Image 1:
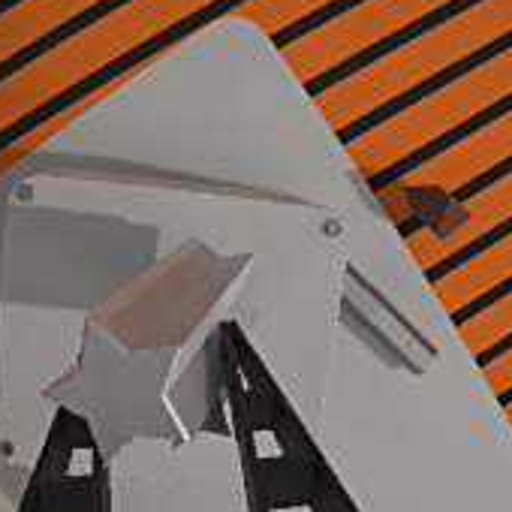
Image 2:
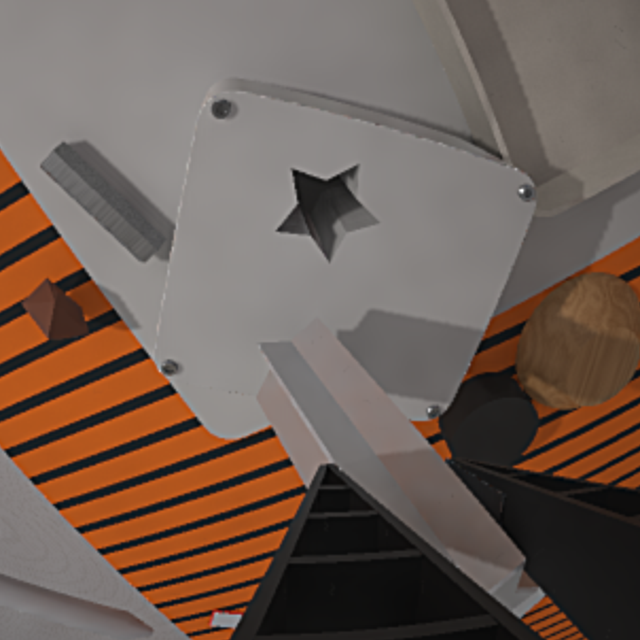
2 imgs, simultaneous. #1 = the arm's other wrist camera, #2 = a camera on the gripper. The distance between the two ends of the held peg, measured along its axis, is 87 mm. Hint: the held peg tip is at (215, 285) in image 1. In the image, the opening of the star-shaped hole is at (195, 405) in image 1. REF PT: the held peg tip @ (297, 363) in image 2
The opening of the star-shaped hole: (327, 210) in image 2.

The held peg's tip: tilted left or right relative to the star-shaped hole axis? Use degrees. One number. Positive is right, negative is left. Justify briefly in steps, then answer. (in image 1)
Tip at (215, 285)
50 mm back along its center line: (170, 336)
If it were straight, that would be at (236, 329)
The difference has a component of 65.1 px left
At about 4.75 px/mm, that's 65.1 / 4.75 = 13.7 mm
Its rear end leans asin(13.7 / 50) = 16° that way, so its tip points right
So: +16
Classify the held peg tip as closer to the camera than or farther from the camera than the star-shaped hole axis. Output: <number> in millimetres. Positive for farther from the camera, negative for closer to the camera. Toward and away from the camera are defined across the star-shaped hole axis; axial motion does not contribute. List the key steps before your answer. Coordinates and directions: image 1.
Image 1: tip at (215, 285), star-shaped hole at (195, 405)
Image 2: tip at (297, 363), star-shaped hole at (327, 210)
Let g be the gap along the axis, d the offset away from image 1's camera, and s the offset to the right in image 1
s ≈ 14.9 mm
In image 1 it looks -30.9 mm out along the axis: 0.34 g + 0.94 d - 0.09 s = -30.9
In image 2 it looks 32.6 mm out along the axis: 0.34 g - 0.88 d - 0.32 s = 32.6
Solving: g = 14.7 mm, d = -36.8 mm
So: -36.8
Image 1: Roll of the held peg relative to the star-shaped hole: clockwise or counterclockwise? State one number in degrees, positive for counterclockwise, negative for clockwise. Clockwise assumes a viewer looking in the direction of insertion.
+12
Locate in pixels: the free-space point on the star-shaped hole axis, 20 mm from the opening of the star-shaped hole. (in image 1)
(200, 429)
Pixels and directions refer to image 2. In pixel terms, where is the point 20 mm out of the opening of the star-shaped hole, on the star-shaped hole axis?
(341, 236)
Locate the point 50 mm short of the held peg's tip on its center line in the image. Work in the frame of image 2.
(385, 485)
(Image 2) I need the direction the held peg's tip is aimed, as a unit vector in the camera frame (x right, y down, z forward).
[-0.28, -0.45, 0.85]
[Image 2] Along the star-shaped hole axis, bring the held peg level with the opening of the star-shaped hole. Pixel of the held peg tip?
(292, 336)
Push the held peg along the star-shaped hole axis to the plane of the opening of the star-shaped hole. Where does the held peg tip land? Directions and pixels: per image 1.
(211, 275)
